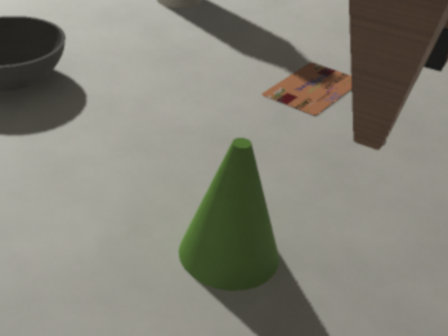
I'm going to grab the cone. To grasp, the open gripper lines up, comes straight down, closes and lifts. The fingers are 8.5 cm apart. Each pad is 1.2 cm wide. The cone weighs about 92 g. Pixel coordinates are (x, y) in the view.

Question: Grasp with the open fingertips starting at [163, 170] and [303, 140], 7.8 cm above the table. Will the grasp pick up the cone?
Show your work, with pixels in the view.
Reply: Way in: clear.
The fingers overlap it by 0.5 cm from their tips.
Width at the pads: 1.3 cm
Once gripped, the pads press on it about 15° from head-on.
Weight: about 92 g
Center of mass: [232, 224], 0.2 cm horizontally from the middle of where it's gripped
The pads can hold that.
Answer: Yes
